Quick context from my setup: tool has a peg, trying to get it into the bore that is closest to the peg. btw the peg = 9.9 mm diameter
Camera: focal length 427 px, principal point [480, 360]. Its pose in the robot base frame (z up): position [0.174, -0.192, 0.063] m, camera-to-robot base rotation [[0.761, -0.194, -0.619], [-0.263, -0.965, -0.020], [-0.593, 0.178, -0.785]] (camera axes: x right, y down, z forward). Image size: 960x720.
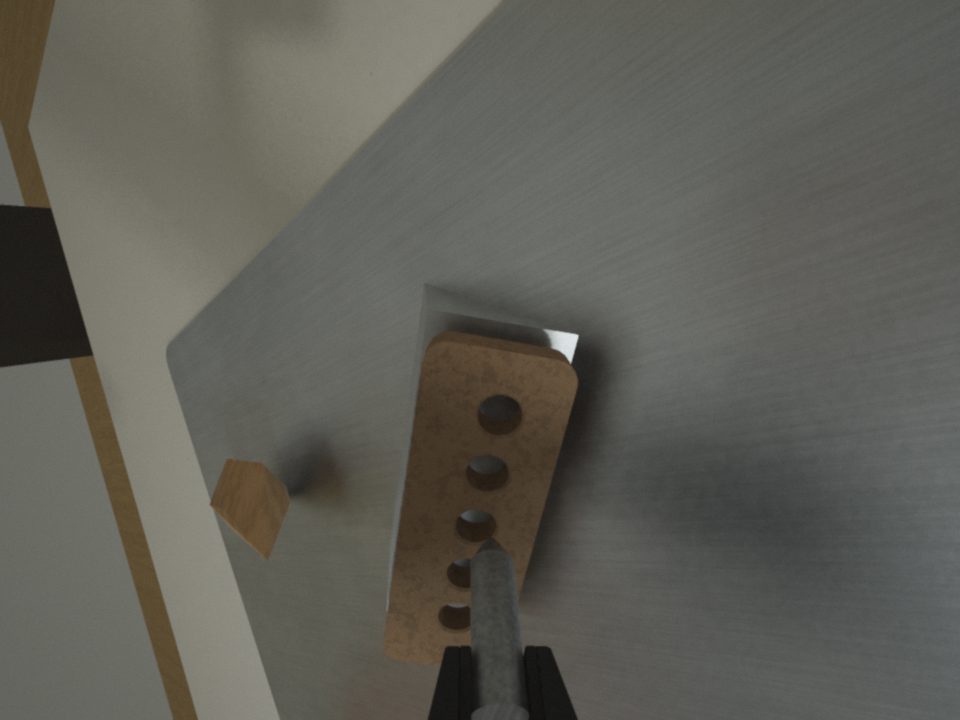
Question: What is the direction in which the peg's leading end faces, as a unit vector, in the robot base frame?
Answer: [-0.46, 0.47, -0.76]
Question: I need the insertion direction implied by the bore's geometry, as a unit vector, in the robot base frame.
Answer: [-0.51, 0.31, -0.80]
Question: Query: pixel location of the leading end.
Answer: [490, 540]
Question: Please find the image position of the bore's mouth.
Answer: [475, 527]
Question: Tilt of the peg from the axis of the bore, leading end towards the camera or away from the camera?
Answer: Towards
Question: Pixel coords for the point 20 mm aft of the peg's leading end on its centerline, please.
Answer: [495, 628]
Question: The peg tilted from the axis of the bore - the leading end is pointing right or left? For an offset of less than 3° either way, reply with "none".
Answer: none
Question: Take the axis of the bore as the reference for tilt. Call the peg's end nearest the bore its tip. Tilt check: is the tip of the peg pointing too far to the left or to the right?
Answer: left
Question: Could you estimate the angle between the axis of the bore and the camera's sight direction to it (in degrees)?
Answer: 41.6
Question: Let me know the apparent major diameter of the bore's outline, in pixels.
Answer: 41
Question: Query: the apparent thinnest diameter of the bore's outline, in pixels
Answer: 33
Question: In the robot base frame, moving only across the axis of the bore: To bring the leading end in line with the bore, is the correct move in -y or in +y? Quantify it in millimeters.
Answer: 1.1 mm +y
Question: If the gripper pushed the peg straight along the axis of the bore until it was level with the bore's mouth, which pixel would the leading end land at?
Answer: [490, 528]
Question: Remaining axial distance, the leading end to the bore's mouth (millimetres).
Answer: 4.0 mm
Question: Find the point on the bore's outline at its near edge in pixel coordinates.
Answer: [475, 511]
